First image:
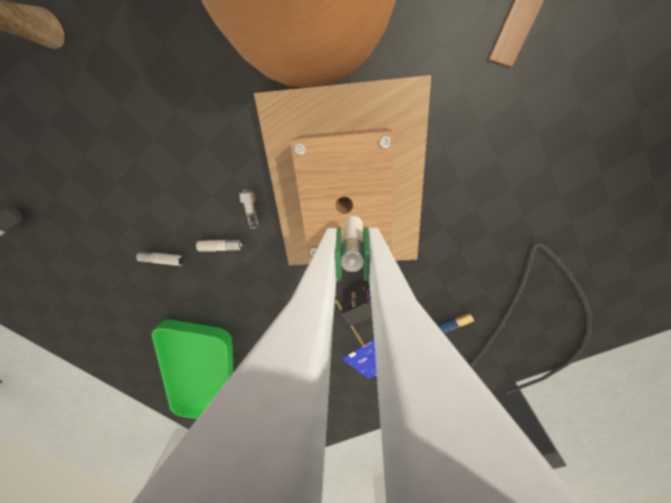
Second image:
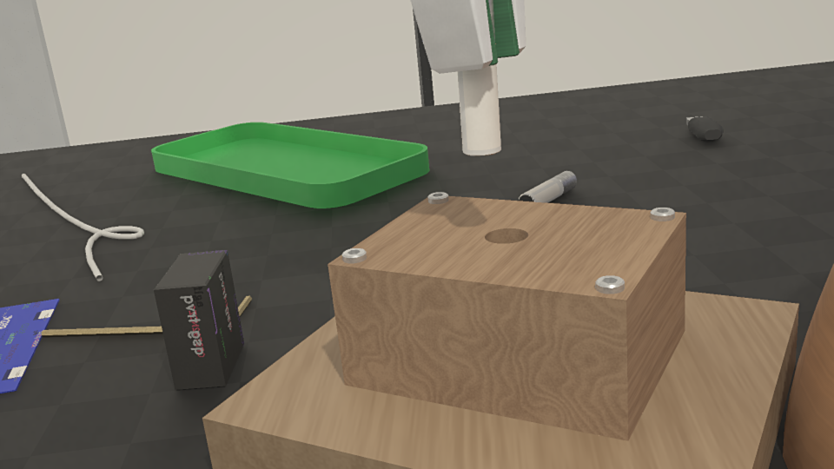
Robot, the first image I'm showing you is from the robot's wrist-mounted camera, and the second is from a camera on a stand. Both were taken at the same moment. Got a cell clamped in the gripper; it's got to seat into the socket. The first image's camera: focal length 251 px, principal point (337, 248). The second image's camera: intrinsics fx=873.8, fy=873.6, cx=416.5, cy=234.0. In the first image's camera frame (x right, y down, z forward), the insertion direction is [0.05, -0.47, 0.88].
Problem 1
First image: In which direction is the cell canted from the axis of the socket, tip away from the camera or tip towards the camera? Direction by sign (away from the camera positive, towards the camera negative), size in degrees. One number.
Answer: 0
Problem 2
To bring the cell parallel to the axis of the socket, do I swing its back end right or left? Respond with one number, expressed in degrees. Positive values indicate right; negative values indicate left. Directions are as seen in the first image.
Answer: +1
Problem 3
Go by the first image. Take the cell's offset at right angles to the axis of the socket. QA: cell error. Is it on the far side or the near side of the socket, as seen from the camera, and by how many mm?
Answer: Far side, 2.4 mm
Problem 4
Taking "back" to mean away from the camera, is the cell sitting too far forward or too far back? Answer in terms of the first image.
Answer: too far back
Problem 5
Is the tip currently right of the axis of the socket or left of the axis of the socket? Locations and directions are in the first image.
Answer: right
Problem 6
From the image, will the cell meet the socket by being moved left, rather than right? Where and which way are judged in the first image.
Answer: Yes
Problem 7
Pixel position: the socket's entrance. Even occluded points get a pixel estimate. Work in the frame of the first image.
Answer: (344, 205)
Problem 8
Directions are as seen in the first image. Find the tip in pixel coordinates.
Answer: (353, 223)
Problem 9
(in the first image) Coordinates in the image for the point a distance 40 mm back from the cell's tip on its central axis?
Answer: (352, 257)
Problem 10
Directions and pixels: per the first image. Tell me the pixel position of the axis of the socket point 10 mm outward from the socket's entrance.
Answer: (343, 210)
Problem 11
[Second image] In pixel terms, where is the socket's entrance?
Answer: (506, 235)
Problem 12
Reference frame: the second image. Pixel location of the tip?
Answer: (482, 151)
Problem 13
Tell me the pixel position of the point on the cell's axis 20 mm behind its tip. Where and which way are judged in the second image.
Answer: (477, 78)
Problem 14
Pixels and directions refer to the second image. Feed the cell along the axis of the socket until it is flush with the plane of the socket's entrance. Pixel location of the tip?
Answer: (488, 242)
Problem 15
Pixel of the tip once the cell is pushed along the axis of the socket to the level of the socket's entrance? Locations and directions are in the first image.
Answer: (353, 209)
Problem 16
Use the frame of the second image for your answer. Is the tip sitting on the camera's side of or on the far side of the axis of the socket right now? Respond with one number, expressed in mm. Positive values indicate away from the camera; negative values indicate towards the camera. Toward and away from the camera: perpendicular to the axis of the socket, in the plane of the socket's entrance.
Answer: -4.2
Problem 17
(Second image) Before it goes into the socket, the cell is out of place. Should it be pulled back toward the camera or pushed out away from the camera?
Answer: Pushed out
